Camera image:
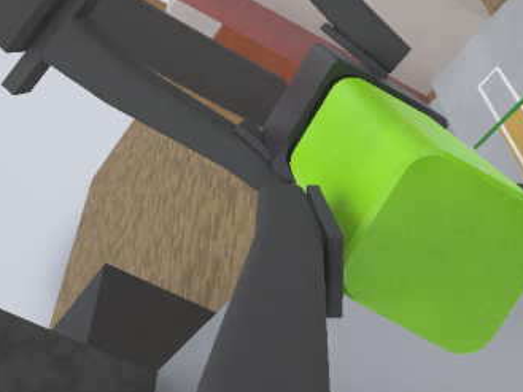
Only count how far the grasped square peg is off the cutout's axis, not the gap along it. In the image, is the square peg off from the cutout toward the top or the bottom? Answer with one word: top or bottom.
top
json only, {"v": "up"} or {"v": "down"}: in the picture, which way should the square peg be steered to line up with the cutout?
{"v": "down"}
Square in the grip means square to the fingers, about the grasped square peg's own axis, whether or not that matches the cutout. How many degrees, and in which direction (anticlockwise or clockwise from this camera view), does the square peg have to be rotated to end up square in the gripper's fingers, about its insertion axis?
30°, anticlockwise
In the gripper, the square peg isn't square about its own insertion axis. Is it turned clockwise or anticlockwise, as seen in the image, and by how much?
clockwise, 30°
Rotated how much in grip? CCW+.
-30°
